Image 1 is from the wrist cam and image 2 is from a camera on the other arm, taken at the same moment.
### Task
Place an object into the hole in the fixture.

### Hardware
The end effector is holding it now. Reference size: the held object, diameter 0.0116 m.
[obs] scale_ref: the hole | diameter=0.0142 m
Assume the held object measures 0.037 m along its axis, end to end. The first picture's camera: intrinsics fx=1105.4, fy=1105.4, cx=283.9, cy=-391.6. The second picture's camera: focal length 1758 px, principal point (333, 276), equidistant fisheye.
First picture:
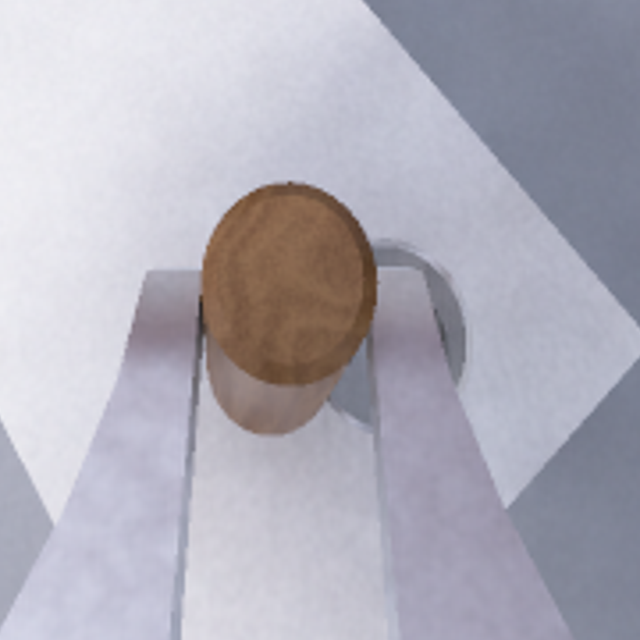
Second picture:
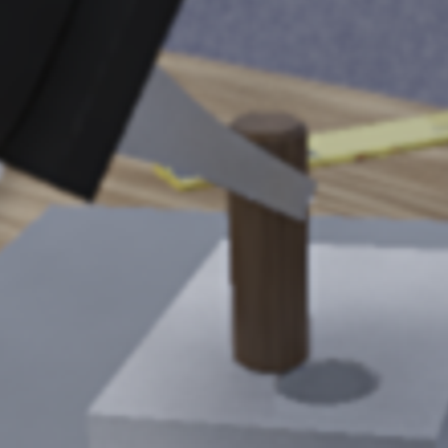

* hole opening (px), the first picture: (389, 333)
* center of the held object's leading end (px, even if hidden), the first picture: (271, 356)
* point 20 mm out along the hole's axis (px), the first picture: (407, 293)
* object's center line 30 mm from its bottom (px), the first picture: (285, 294)
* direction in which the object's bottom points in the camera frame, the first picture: [-0.04, 0.65, 0.75]
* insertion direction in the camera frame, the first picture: [0.00, 0.65, 0.76]
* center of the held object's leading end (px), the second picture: (271, 359)
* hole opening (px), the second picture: (327, 381)
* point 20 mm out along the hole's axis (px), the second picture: (321, 250)
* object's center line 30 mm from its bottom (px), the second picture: (267, 166)
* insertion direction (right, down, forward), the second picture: [0.03, 0.93, 0.37]
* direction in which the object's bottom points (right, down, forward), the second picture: [0.00, 0.92, 0.40]
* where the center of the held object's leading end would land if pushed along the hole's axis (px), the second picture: (271, 362)
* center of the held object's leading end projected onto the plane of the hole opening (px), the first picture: (271, 357)

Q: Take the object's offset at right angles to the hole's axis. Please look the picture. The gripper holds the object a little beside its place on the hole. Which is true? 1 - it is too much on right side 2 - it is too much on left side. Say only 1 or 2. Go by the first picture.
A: 2

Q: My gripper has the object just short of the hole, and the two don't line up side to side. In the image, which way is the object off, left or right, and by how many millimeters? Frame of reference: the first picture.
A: Left, 11 mm

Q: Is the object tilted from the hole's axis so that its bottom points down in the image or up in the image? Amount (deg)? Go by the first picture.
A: 0 deg

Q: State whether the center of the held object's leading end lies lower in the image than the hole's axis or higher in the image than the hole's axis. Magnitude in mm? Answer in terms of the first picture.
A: lower, 2 mm

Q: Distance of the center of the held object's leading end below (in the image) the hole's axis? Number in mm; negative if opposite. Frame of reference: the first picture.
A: +2

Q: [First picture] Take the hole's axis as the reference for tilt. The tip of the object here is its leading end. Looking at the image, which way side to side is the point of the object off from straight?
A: Left

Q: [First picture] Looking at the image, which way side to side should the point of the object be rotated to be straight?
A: Right

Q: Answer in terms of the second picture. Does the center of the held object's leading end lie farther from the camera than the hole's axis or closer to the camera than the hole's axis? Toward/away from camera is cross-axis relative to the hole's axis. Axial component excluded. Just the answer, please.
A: farther

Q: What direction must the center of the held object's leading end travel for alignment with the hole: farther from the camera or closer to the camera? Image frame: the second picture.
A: closer

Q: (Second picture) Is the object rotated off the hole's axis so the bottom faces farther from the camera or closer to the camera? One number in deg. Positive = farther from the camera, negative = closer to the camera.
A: +2

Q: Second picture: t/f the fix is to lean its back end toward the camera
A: false
